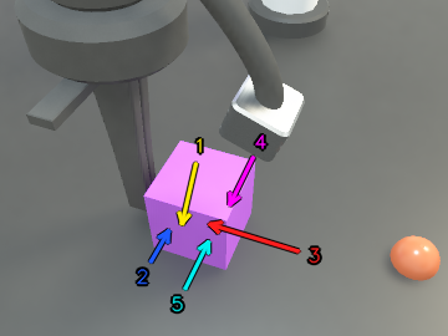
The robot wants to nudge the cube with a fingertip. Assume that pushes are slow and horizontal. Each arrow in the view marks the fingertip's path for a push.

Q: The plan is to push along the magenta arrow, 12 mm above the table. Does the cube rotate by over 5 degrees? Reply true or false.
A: true

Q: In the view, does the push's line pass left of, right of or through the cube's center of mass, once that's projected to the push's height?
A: Right of it

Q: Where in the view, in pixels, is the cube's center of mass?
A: [203, 205]

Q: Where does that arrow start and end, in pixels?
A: From [253, 157] to [230, 204]
